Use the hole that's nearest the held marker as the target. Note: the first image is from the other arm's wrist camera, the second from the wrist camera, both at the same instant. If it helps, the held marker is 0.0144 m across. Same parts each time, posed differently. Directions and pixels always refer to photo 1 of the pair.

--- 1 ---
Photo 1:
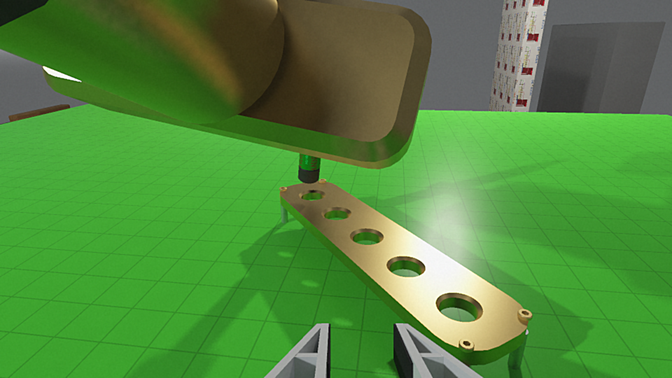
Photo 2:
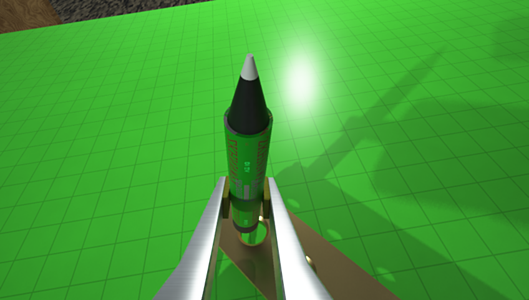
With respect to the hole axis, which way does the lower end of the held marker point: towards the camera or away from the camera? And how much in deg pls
Away, 10 deg
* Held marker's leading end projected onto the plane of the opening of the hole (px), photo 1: (308, 194)
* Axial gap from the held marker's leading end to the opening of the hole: 12 mm

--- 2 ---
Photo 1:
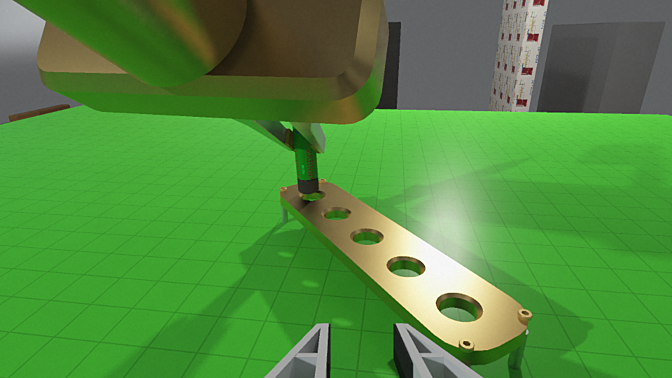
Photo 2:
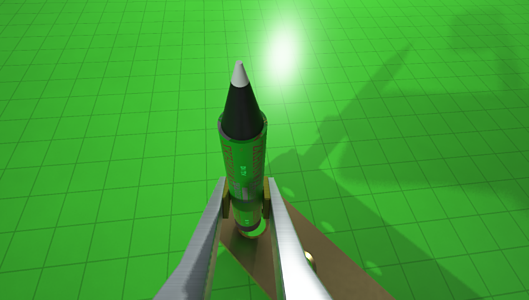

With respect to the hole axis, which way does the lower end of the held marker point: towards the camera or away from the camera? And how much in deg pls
Away, 1 deg
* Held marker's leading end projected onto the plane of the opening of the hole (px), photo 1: (308, 194)
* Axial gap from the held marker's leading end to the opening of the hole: 3 mm

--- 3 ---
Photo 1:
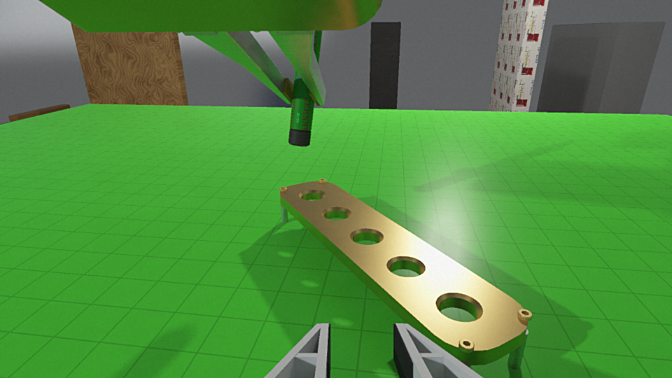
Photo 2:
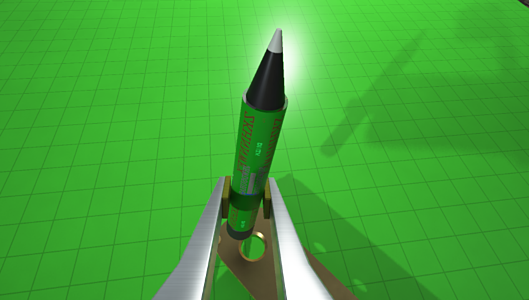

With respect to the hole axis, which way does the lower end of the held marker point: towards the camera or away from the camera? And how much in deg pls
Towards, 6 deg
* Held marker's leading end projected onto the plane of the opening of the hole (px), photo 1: (301, 193)
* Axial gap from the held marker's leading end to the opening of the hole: 35 mm
